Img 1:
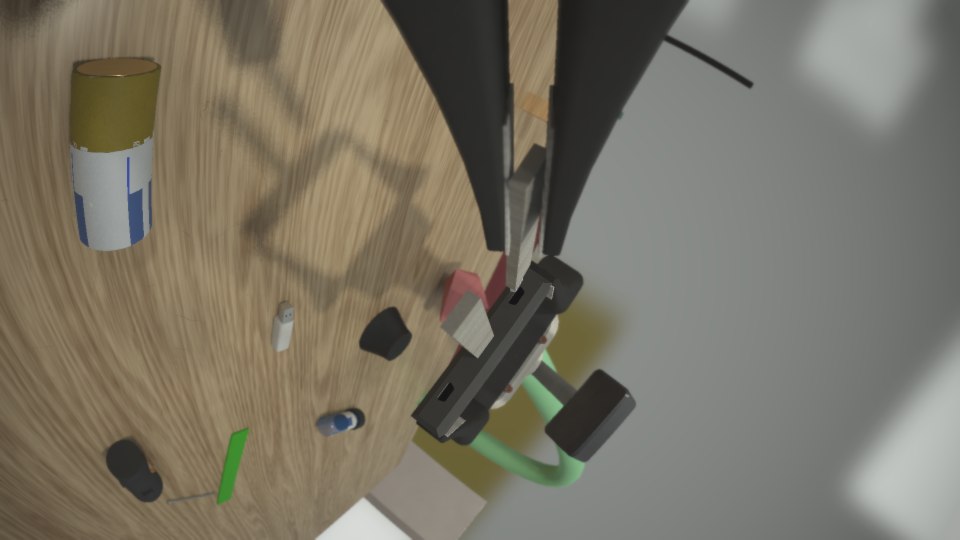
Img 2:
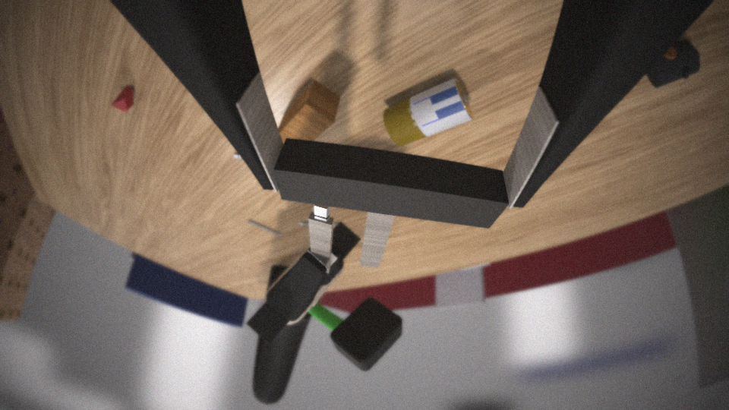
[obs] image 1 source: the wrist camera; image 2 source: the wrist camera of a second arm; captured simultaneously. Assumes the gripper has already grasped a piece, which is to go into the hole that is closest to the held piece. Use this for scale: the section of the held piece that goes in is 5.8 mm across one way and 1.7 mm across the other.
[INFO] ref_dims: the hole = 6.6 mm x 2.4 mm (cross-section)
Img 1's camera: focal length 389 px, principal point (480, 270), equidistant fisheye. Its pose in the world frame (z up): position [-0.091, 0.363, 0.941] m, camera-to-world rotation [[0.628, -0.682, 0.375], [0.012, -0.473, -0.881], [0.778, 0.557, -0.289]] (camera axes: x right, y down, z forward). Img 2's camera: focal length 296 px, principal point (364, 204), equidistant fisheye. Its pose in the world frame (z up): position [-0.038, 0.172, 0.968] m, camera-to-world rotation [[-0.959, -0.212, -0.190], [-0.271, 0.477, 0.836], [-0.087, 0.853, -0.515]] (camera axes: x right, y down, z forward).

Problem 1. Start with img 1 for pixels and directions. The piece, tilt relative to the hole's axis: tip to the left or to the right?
left
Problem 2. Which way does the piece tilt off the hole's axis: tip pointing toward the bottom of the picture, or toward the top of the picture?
down
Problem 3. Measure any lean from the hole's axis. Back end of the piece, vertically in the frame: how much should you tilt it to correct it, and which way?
3°, down
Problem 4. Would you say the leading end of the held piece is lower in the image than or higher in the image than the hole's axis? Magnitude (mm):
higher, 1.3 mm
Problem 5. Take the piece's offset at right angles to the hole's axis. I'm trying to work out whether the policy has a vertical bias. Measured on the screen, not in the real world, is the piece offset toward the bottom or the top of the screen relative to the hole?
Top
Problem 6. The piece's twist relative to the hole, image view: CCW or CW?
CCW
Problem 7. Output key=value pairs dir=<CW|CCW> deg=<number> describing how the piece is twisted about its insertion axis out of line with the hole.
dir=CCW deg=6
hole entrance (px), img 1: (516, 296)
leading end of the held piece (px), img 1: (516, 284)
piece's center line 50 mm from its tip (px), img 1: (526, 199)
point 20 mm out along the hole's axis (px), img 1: (517, 279)
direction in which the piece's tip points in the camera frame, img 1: [0.05, 0.34, 0.94]
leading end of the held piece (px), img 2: (321, 205)
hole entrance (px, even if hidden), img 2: (322, 190)
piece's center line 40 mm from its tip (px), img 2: (321, 252)
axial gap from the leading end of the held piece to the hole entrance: 9.7 mm
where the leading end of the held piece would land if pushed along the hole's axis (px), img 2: (319, 188)
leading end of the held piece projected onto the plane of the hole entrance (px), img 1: (516, 292)
